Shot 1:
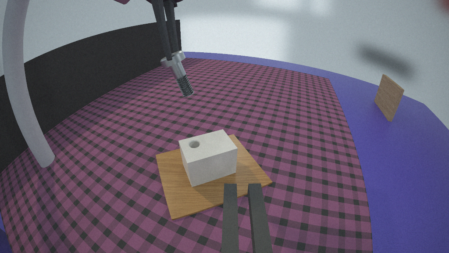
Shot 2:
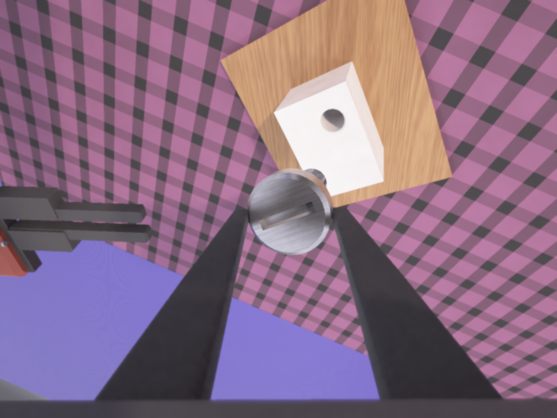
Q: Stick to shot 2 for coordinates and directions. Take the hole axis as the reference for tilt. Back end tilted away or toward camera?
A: toward
